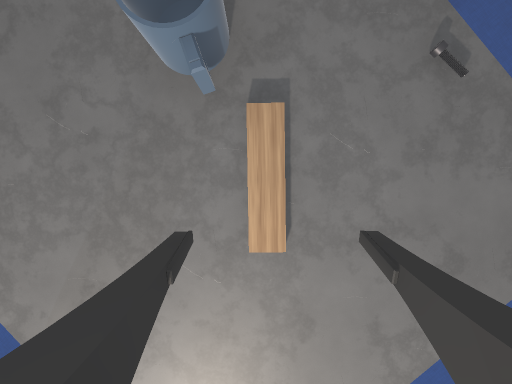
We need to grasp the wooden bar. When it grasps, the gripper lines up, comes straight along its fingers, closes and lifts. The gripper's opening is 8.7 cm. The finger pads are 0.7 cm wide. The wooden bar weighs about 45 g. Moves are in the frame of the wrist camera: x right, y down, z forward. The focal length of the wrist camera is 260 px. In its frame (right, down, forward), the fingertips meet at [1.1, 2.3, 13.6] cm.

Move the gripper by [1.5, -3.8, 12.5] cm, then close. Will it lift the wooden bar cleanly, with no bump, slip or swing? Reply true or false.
true

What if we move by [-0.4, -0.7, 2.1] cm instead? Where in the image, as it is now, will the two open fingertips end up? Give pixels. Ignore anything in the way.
[194, 218] and [338, 218]

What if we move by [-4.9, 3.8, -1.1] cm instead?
[86, 319] and [266, 319]

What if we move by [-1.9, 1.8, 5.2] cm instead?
[183, 248] and [303, 247]

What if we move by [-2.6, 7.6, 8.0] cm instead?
[185, 310] and [290, 310]

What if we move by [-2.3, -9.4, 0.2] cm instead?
[150, 59] and [313, 58]

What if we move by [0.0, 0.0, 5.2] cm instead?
[210, 223] and [330, 223]

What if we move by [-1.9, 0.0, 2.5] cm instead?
[172, 229] and [312, 228]
